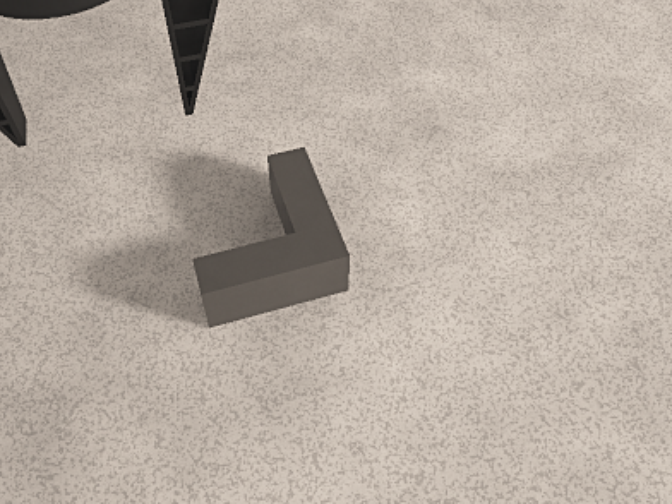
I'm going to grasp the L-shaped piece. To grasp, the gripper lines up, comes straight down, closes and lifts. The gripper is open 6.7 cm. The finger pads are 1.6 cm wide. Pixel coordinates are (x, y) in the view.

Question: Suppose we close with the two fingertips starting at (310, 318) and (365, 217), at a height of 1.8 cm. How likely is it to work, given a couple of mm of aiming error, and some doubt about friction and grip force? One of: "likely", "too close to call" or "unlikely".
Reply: unlikely
